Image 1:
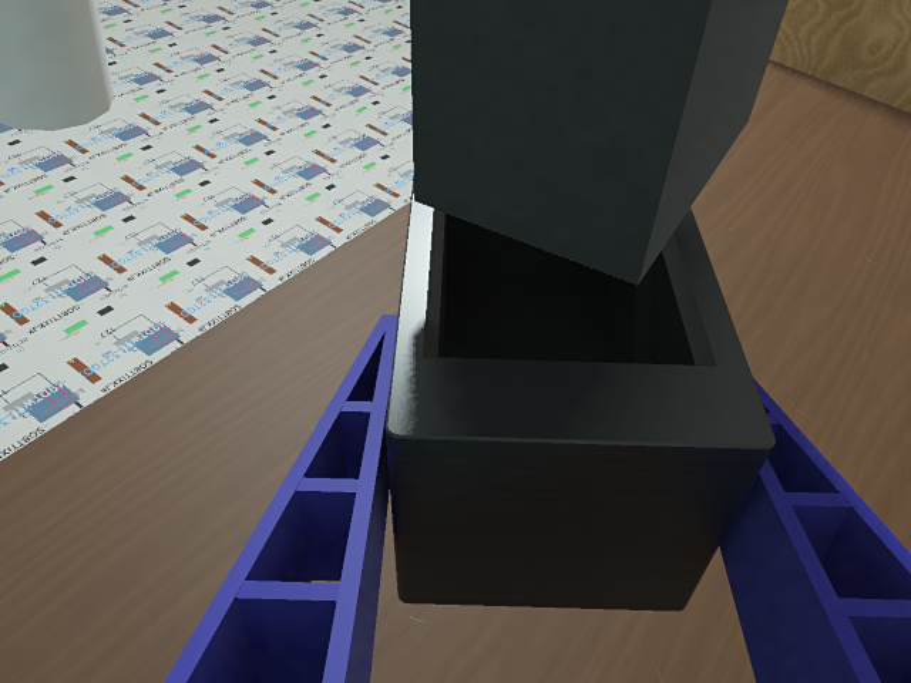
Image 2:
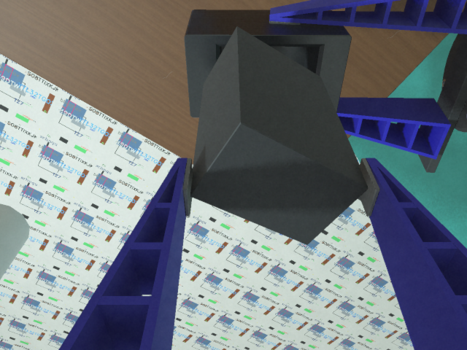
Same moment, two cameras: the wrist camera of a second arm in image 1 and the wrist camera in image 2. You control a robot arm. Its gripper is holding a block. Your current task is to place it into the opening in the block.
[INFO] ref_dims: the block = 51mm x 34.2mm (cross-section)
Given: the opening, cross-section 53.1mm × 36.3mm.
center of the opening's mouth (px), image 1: [554, 235]
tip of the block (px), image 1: [594, 159]
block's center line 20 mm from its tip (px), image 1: [617, 31]
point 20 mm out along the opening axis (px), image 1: [570, 124]
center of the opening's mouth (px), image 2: [267, 80]
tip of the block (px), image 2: [262, 80]
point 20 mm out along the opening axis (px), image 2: [270, 96]
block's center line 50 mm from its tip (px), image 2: [269, 131]
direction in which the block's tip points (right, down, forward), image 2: [-0.01, -0.63, 0.78]
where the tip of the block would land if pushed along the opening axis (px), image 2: [260, 70]
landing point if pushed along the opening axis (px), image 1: [583, 221]

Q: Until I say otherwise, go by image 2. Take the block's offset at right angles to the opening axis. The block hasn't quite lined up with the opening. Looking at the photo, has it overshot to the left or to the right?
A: It has overshot to the left.

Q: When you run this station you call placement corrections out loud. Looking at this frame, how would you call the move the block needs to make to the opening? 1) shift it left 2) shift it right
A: 2

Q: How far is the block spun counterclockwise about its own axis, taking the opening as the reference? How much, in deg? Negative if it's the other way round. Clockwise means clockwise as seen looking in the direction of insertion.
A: -30

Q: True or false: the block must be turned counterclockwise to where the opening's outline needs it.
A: True

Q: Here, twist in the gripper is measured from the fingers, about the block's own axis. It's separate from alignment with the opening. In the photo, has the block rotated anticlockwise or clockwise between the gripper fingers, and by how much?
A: It has rotated 30° clockwise between the fingers.

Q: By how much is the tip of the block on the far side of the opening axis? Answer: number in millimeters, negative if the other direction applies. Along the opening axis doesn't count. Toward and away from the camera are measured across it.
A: -6.2

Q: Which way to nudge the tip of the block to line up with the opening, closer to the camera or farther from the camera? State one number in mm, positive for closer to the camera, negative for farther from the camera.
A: -6.2
